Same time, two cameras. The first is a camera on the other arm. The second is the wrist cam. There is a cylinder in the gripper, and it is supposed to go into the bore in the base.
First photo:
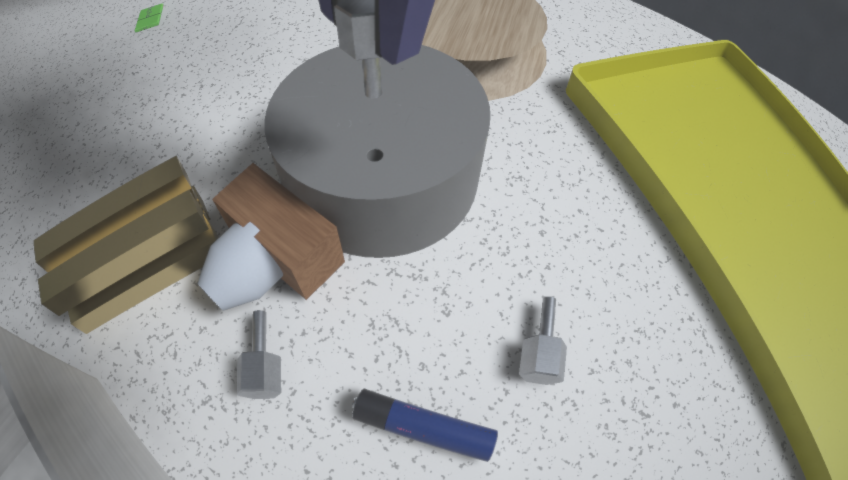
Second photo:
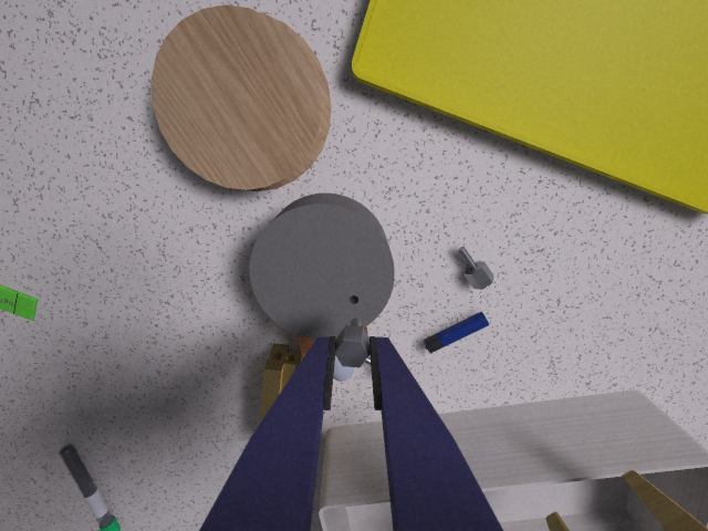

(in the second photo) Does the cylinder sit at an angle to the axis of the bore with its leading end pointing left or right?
Right
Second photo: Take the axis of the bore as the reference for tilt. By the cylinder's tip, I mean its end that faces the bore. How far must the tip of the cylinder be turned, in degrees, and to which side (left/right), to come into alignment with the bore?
4 degrees, left
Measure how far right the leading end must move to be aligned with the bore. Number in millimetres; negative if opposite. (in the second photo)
-1
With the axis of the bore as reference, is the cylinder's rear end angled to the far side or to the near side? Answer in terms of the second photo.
Near side
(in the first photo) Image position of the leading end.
(373, 92)
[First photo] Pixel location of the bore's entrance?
(374, 155)
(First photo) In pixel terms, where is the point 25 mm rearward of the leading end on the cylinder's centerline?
(366, 13)
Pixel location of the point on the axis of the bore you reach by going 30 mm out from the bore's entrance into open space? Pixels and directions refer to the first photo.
(368, 84)
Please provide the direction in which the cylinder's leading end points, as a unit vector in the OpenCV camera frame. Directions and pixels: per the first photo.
[0.00, 0.55, 0.83]
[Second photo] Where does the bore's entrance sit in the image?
(353, 300)
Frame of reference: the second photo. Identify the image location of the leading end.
(355, 322)
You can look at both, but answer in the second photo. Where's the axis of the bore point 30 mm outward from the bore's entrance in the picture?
(353, 326)
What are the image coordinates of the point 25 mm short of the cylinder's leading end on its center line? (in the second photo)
(352, 349)
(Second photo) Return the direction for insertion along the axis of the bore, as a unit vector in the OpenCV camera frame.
[0.00, -0.34, 0.94]
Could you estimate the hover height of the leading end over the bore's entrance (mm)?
27 mm
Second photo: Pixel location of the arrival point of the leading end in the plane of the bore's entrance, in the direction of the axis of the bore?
(355, 298)
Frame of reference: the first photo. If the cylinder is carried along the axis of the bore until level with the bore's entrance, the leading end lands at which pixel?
(378, 155)
